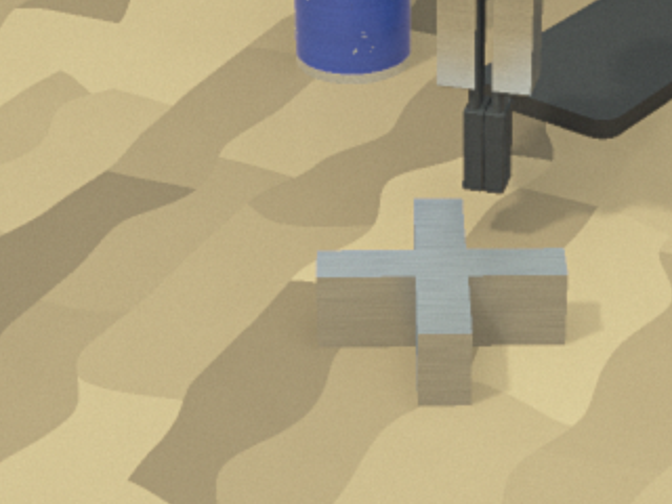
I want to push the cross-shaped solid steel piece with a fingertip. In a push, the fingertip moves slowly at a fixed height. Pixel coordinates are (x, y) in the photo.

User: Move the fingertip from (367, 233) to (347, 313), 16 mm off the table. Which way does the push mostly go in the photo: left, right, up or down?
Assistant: down

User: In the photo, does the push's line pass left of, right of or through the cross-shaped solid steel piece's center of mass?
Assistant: Left of it

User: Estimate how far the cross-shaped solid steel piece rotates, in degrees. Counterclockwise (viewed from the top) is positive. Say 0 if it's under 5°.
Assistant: 32
